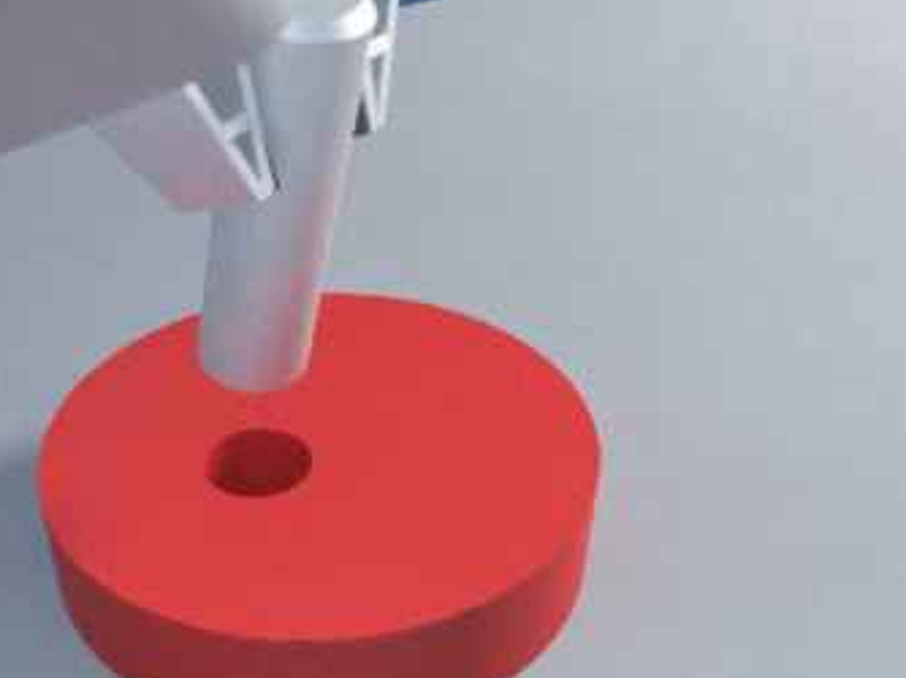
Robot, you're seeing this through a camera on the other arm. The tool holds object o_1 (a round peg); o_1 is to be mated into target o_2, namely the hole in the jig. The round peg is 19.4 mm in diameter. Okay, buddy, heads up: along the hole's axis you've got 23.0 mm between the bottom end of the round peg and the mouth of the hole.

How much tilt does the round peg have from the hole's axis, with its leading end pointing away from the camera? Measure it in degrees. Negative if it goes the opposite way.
9.1

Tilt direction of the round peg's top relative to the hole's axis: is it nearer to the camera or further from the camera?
nearer

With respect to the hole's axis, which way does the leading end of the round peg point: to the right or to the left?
left

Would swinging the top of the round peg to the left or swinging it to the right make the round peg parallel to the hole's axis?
left
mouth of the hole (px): (257, 462)
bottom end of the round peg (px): (250, 362)
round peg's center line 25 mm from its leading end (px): (268, 248)
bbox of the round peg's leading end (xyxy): [207, 333, 293, 392]
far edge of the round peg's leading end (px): (249, 333)
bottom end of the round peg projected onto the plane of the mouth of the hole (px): (257, 463)
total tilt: 13.0 degrees
